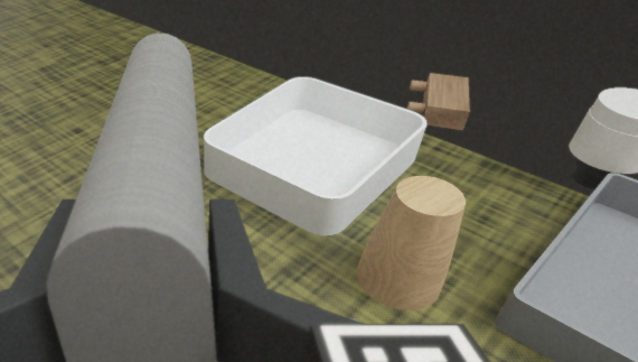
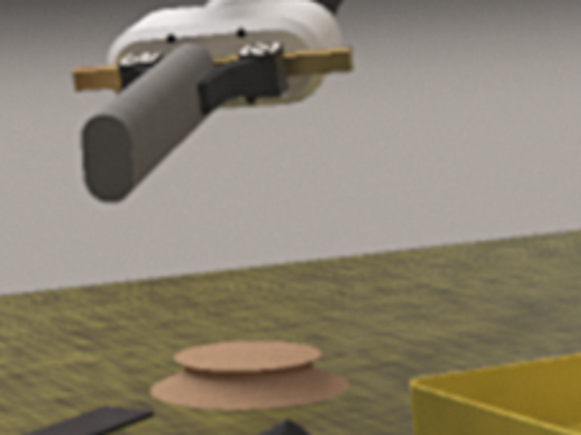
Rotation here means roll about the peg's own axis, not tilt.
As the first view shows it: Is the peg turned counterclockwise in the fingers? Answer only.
Yes
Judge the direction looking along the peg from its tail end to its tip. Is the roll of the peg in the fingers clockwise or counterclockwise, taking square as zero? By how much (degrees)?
5° counterclockwise
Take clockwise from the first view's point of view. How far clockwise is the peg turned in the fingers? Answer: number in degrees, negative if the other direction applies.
-5
